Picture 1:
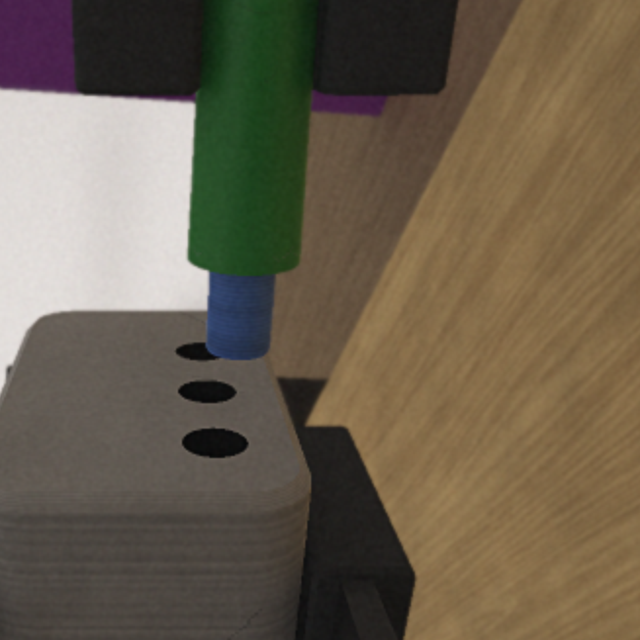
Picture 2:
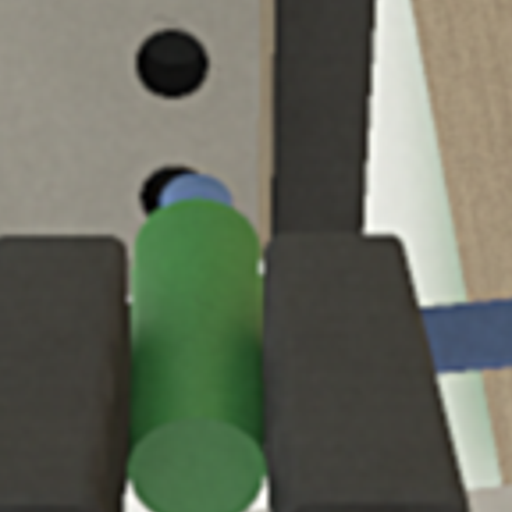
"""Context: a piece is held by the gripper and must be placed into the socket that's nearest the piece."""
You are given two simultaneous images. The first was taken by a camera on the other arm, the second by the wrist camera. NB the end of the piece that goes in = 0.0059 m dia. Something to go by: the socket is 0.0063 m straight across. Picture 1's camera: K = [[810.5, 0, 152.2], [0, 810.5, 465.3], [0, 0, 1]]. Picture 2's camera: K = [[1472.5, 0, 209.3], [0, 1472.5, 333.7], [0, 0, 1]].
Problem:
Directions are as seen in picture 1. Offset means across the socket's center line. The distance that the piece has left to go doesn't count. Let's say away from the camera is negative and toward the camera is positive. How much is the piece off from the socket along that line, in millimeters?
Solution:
-3.4 mm
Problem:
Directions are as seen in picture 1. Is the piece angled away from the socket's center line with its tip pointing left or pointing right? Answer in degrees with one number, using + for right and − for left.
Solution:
0
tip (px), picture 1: [237, 348]
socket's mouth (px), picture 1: [214, 442]
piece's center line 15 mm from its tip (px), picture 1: [248, 180]
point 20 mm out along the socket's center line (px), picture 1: [223, 226]
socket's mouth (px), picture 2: [174, 197]
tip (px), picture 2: [197, 204]
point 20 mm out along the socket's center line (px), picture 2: [170, 311]
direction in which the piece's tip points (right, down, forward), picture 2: [-0.01, -0.54, 0.84]
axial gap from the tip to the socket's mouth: 8.2 mm
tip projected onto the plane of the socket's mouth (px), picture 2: [197, 163]
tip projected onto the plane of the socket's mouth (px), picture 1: [233, 427]
